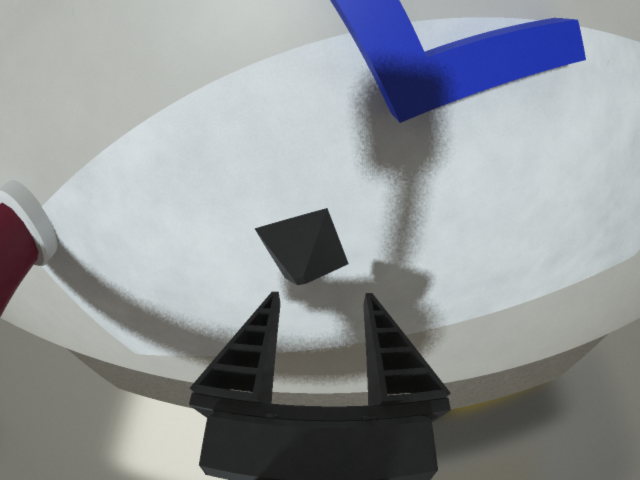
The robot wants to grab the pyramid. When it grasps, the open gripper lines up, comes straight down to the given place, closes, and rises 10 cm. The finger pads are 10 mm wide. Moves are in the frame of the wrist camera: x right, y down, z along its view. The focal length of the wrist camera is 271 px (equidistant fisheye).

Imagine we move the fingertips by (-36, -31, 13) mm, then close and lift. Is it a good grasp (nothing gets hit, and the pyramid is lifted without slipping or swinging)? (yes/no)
no

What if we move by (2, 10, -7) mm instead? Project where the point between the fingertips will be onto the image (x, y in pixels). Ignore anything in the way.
(325, 322)

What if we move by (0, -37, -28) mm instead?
(322, 220)
